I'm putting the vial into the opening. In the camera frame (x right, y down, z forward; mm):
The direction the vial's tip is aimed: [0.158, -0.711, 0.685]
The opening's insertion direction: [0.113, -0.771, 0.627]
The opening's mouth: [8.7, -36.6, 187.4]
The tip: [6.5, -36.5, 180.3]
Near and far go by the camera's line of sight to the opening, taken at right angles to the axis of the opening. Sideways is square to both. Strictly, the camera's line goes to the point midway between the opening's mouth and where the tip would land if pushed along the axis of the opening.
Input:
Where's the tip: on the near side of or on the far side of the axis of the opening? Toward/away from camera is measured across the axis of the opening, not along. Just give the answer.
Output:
near side

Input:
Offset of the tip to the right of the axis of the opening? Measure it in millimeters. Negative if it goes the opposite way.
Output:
-2.1

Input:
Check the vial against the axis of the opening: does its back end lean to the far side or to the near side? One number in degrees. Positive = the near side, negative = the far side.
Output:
5

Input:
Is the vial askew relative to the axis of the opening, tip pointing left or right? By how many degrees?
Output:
right, 3 degrees
